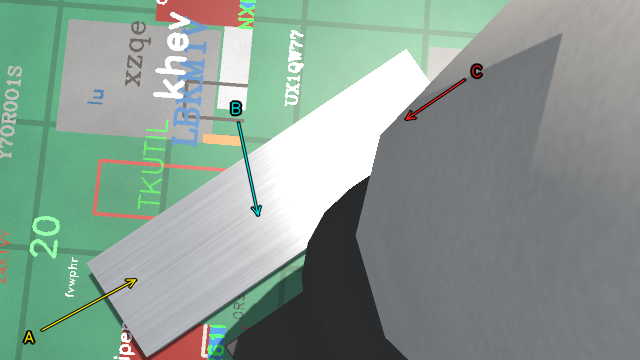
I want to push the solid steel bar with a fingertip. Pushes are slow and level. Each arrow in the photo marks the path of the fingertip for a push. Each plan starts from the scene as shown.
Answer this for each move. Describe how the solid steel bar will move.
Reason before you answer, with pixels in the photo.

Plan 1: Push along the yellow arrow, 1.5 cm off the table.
Center of mass: (281, 202)
Path: (41, 330) to (135, 279)
The line of the push goes through the center of mass.
That leaves almost no lever to turn it.
Answer: It slides along with almost no turn.

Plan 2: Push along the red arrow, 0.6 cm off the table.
Center of mass: (281, 202)
Path: (464, 79) to (406, 119)
The line of the push goes through the center of mass.
That leaves almost no lever to turn it.
Answer: It slides along with almost no turn.
